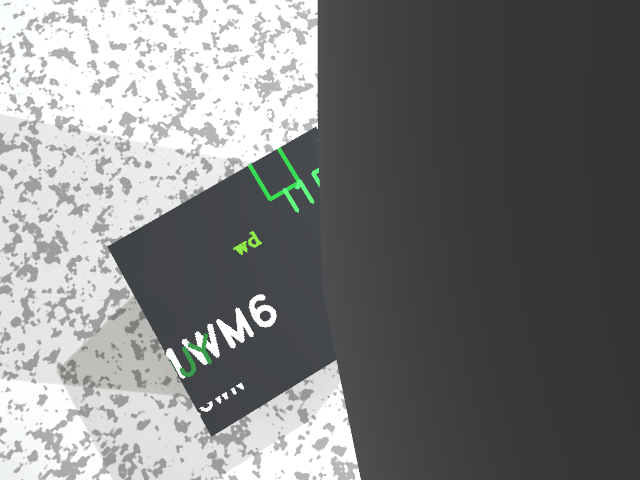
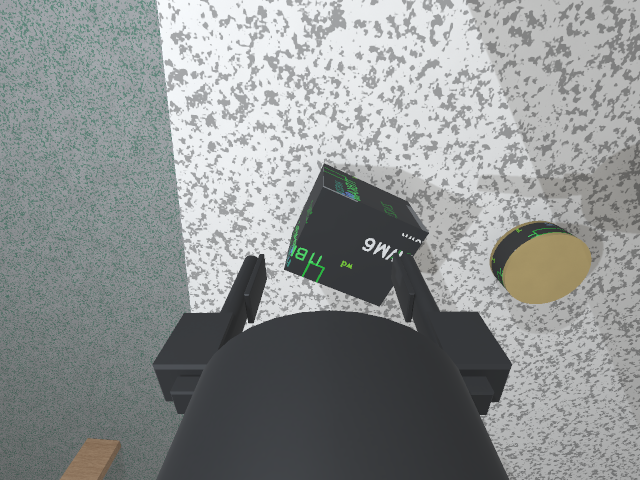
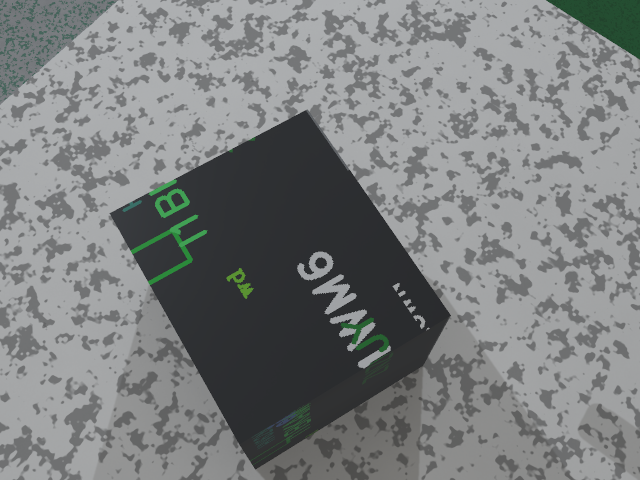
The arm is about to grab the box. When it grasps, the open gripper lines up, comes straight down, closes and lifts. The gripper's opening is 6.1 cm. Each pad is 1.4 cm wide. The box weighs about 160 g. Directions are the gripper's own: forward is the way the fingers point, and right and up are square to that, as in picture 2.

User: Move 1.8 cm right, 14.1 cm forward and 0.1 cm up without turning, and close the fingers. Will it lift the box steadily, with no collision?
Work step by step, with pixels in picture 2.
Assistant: Open fingertips: (313, 181) and (382, 180)
Their height above the table: 4.7 cm
Way in: clear.
The fingers overlap it by 3.1 cm from their tips.
They meet a corner or a slope.
That's too steep for friction to hold.
Answer: No.

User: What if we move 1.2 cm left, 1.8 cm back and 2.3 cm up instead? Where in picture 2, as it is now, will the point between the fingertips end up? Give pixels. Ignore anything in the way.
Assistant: (299, 241)

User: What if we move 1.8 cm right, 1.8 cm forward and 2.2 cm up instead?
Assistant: (364, 209)

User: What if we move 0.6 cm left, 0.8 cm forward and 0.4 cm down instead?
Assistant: (317, 263)

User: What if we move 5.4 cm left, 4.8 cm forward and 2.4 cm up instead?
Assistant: (236, 189)

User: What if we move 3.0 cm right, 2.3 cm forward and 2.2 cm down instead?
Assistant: (381, 276)

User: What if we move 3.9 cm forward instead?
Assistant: (328, 232)

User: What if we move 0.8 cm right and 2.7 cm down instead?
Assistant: (343, 311)

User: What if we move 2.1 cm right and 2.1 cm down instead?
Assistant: (369, 300)
